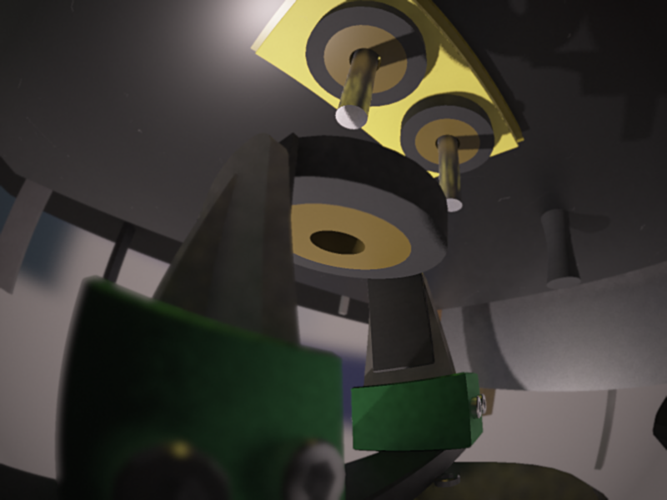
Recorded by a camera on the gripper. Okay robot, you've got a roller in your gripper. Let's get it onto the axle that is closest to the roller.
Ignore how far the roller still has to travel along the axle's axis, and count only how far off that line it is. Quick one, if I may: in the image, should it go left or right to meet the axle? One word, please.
left

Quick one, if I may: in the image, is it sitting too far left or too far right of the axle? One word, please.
right

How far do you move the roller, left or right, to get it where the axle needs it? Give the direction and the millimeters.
3 mm left
